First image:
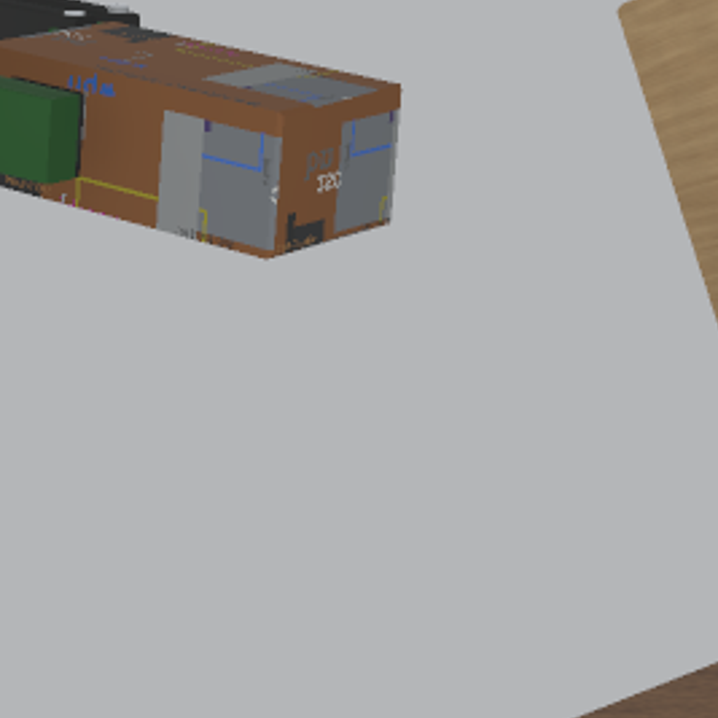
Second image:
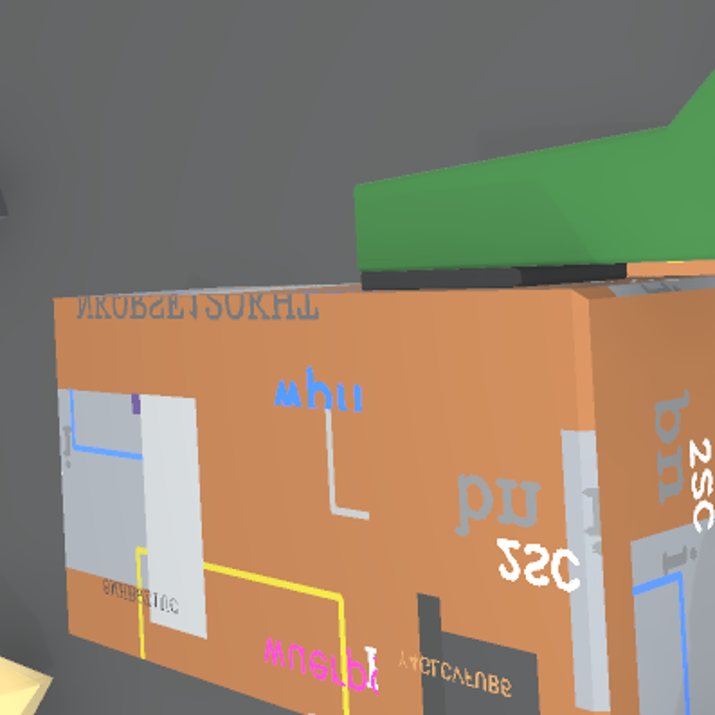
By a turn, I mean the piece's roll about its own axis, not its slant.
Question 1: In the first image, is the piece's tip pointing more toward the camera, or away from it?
toward
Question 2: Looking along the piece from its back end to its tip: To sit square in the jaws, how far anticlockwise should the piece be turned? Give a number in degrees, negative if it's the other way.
0
